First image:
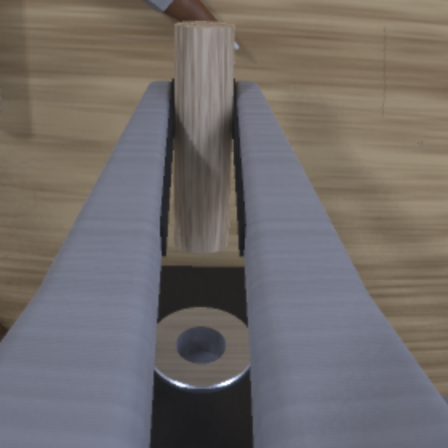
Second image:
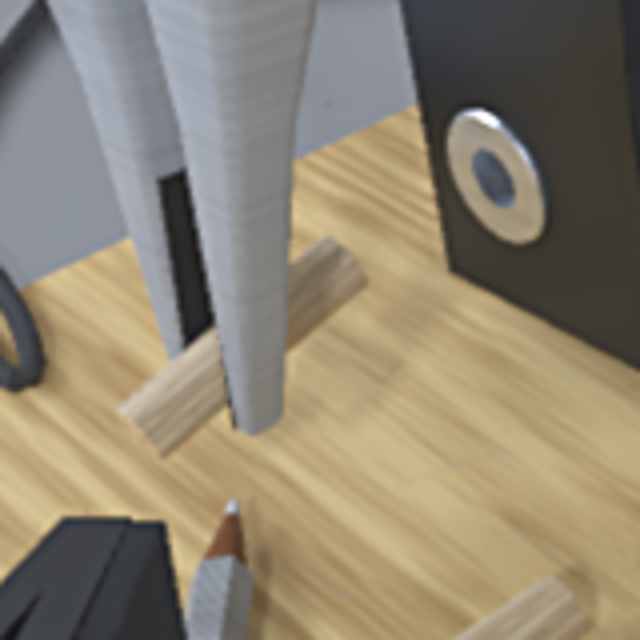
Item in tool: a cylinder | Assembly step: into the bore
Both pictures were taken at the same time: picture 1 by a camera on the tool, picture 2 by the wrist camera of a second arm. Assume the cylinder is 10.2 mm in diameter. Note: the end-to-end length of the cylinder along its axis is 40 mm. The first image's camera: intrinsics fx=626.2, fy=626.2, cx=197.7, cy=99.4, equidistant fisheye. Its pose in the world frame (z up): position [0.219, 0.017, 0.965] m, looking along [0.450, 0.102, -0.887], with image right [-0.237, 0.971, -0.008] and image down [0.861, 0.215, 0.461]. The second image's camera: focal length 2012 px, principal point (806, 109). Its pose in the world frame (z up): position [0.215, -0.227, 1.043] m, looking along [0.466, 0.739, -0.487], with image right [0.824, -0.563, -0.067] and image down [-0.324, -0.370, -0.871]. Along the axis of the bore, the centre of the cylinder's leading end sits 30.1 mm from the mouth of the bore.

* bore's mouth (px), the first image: (201, 344)
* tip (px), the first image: (201, 241)
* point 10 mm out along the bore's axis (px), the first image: (201, 314)
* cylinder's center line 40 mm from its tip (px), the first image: (204, 25)
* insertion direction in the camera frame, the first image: [0.00, 0.89, 0.46]
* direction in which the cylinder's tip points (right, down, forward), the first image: [-0.01, 0.97, 0.23]
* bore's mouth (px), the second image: (493, 178)
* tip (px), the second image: (345, 261)
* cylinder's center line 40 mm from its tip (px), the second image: (138, 435)
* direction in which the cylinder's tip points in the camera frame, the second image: [0.64, -0.60, 0.49]
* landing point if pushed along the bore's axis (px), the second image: (494, 178)
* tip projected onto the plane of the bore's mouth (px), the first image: (200, 344)

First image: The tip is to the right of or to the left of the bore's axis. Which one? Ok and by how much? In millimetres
left, 0.1 mm

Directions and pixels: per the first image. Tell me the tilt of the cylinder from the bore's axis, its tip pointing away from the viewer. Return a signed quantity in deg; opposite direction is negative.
-14

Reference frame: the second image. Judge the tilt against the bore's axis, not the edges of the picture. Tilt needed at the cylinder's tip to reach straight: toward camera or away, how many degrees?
Away, 9°
